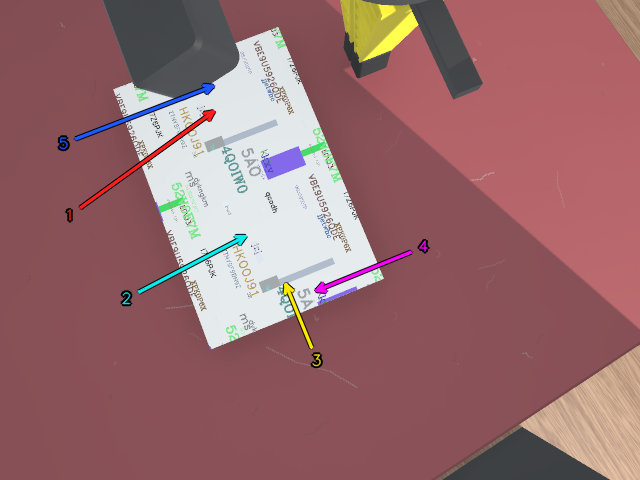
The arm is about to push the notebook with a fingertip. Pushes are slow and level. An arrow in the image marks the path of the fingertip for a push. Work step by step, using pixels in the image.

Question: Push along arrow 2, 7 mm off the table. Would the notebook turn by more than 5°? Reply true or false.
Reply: Center of mass: (247, 184)
Path: (139, 291) to (244, 236)
Looking along the push, its line passes 23 mm right of the center of mass.
Pushing on the right turns it counterclockwise.
Answer: true
